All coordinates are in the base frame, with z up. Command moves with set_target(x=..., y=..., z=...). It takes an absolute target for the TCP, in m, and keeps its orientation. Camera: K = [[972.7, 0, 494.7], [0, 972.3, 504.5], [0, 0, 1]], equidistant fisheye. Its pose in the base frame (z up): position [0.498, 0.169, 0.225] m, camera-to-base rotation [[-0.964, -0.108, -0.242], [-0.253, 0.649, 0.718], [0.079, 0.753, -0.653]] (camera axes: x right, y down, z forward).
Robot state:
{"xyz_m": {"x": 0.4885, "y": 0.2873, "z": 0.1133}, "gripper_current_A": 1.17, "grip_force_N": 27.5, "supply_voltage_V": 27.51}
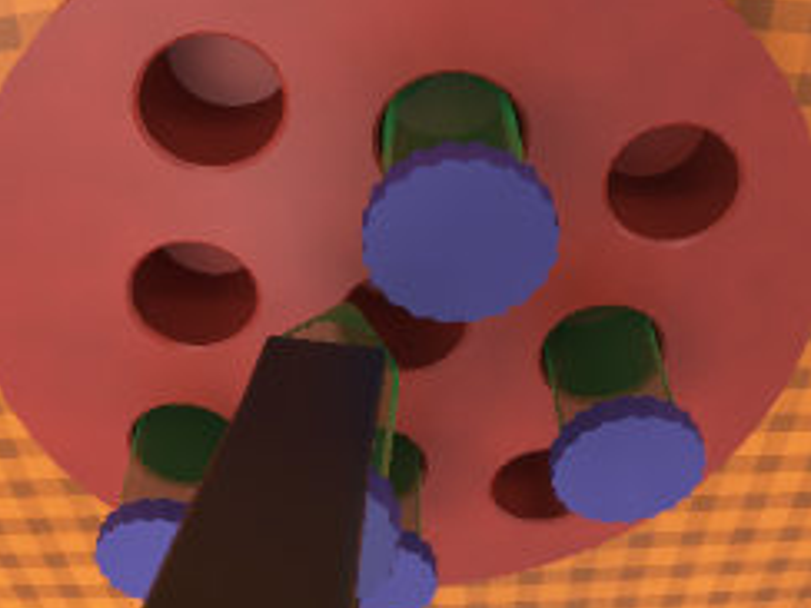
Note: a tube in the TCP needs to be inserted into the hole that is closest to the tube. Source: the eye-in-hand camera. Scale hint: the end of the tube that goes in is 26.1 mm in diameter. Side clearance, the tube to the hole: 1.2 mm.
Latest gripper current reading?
1.17 A

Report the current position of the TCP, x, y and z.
{"x": 0.4885, "y": 0.2873, "z": 0.1133}

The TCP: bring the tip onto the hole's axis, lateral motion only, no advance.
set_target(x=0.4747, y=0.2954, z=0.1133)

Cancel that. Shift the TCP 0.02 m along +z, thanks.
set_target(x=0.4885, y=0.2873, z=0.1333)
